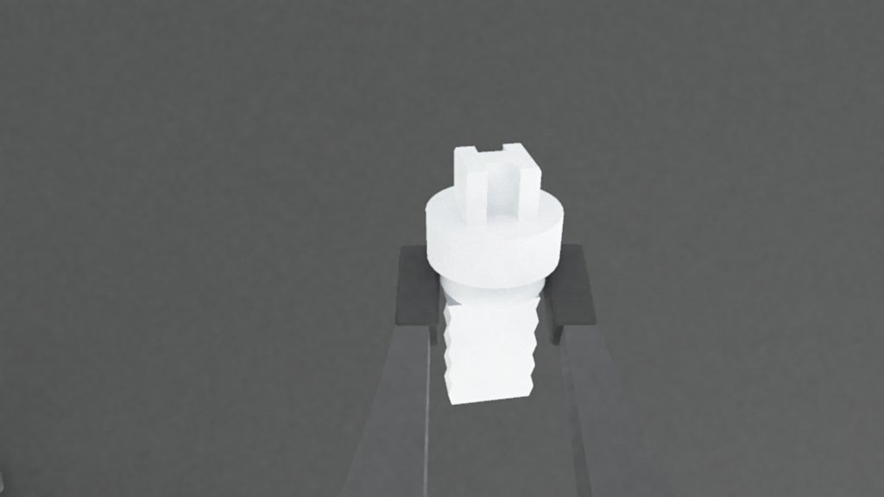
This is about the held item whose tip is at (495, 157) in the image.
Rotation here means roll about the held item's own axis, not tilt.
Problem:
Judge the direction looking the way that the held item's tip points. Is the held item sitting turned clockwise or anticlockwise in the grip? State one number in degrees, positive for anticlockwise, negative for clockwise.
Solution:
-9
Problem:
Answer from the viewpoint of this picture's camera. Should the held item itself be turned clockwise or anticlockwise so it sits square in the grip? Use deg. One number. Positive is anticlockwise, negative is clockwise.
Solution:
-9
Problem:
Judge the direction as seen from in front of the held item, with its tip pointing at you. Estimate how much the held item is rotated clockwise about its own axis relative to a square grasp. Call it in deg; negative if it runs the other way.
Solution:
-9
